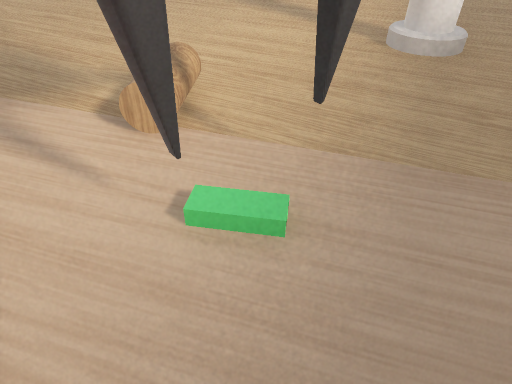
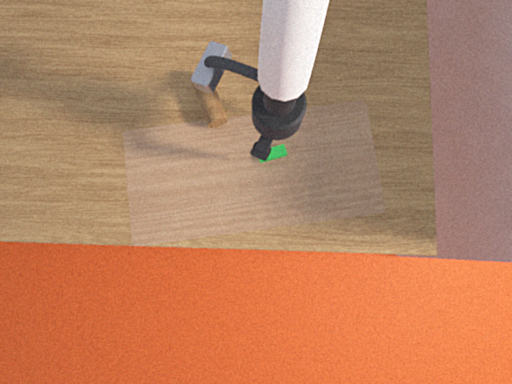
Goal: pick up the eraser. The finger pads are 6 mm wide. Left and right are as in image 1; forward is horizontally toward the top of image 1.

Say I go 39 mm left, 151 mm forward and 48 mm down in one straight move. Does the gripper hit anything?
Yes.
